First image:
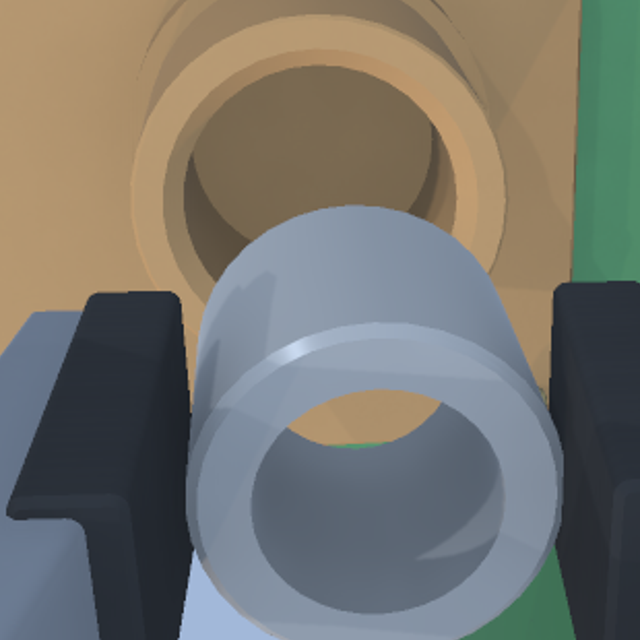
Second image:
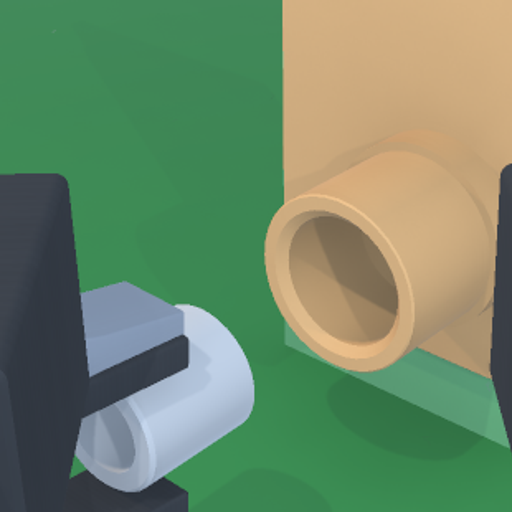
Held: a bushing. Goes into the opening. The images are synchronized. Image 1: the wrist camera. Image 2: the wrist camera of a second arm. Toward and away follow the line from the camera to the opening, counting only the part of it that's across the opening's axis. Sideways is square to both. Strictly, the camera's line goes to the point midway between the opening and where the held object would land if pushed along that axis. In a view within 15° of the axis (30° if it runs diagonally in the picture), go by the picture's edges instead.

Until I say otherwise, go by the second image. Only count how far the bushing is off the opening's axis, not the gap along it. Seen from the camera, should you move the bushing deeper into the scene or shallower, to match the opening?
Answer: Shallower
